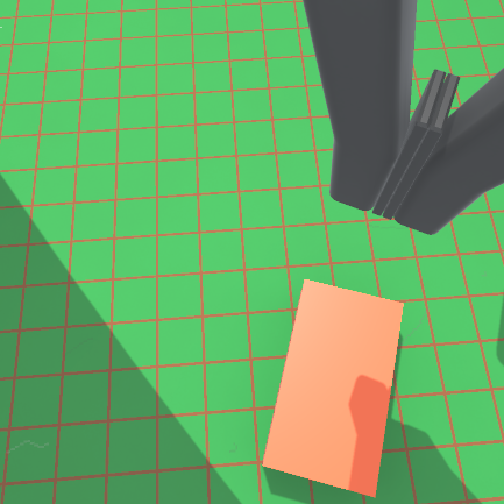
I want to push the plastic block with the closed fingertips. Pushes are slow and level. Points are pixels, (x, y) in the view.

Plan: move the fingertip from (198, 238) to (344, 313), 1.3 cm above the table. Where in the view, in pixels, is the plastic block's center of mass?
(333, 383)

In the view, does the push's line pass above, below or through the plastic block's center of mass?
Above it

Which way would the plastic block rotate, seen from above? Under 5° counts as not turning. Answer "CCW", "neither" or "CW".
CW
